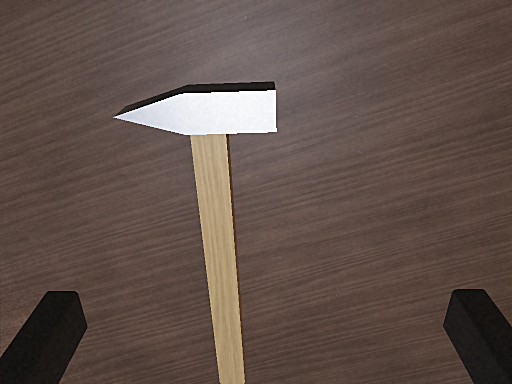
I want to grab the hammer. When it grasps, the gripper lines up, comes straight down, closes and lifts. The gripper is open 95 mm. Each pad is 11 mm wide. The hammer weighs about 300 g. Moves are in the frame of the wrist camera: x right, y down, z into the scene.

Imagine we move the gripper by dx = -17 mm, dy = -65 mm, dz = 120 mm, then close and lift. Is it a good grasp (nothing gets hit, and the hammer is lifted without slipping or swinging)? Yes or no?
Yes

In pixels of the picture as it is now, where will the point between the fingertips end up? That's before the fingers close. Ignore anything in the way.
(229, 131)

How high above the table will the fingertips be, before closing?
11 mm
